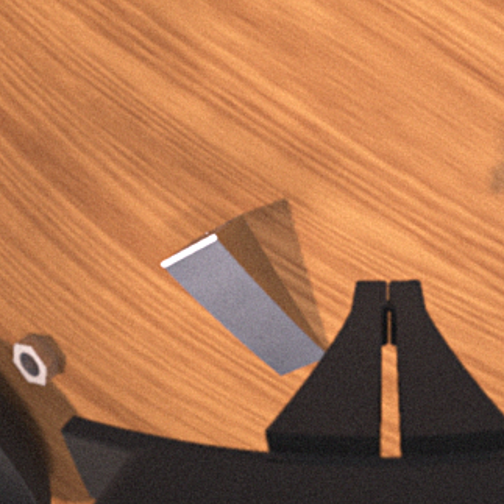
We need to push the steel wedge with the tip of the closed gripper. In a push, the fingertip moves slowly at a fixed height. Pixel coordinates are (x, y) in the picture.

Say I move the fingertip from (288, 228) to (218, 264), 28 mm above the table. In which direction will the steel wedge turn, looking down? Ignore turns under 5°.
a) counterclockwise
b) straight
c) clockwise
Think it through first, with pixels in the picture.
In the picture, it goes mostly left.
The center of mass is at (241, 288). Projected to the push's height, it's at (233, 298).
The push's line passes above the center of mass.
Pushing left, above the center of mass, turns it counterclockwise.
Answer: a
